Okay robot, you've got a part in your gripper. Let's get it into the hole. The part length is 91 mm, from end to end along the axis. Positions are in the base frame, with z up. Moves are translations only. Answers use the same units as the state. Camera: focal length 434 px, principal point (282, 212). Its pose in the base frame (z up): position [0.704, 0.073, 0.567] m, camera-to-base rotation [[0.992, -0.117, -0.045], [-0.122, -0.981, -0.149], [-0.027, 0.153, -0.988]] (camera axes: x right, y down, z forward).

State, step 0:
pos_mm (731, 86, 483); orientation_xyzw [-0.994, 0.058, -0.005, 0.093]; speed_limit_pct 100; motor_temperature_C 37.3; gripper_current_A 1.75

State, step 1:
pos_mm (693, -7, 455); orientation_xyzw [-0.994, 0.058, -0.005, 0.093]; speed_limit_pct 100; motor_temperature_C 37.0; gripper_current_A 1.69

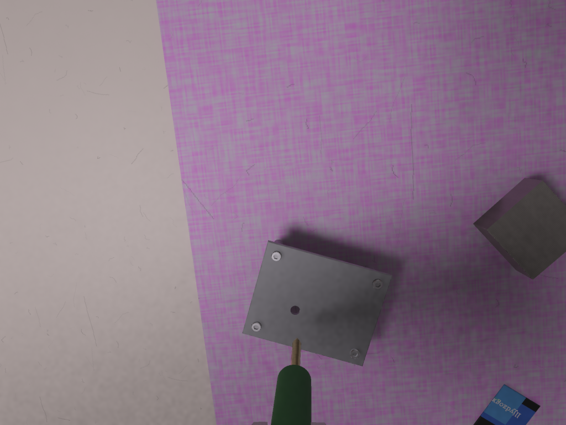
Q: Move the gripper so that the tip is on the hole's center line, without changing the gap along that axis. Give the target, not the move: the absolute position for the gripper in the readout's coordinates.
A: (693, 0, 455)
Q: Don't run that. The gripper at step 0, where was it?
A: (731, 86, 483)
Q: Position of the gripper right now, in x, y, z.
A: (693, -7, 455)
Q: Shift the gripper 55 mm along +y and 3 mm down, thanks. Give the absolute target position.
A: (693, 48, 452)
